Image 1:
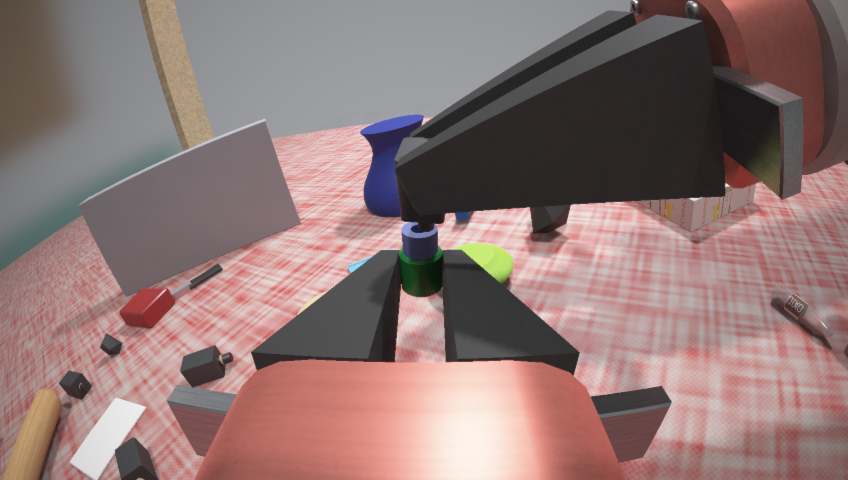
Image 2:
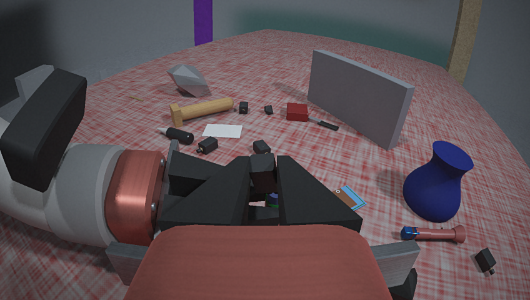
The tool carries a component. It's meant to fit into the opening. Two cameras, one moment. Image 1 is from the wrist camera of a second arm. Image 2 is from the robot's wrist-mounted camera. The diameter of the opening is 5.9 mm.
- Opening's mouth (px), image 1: [419, 228]
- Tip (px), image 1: [426, 227]
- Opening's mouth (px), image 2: [277, 190]
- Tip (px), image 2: [269, 191]
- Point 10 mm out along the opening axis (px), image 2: [278, 181]
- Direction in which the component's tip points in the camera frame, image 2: [0.18, 0.68, 0.71]
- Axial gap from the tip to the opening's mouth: 3.4 mm
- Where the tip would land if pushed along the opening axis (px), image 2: [269, 194]
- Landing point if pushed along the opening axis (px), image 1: [426, 236]

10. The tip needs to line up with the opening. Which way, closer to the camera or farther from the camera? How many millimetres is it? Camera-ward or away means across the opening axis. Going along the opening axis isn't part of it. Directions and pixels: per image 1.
Farther, 5.3 mm

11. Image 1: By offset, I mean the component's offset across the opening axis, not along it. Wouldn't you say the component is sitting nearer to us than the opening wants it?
Yes

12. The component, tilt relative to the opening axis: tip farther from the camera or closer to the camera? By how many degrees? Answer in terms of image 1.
Farther, 12 degrees

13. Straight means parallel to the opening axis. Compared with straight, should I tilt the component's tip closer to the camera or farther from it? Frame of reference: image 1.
Closer to the camera.
